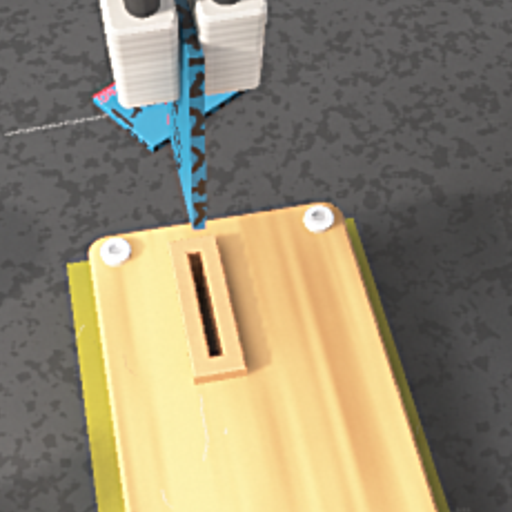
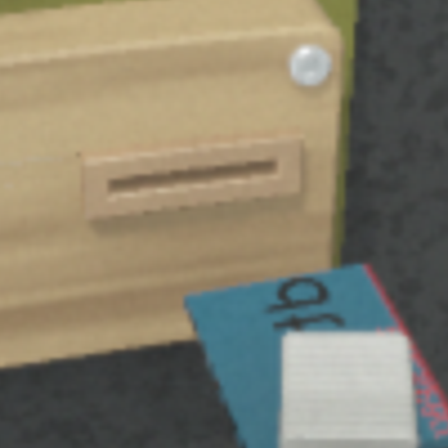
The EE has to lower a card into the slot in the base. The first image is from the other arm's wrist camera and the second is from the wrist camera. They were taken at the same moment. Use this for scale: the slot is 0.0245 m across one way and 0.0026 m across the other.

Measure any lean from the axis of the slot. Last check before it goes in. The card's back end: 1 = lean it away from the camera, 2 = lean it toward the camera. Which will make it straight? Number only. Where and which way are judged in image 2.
2

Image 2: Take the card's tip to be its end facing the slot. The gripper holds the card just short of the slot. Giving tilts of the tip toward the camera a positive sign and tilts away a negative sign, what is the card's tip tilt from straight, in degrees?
+4°

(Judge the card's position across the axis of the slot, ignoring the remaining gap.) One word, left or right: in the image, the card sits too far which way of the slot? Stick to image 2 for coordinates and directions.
right
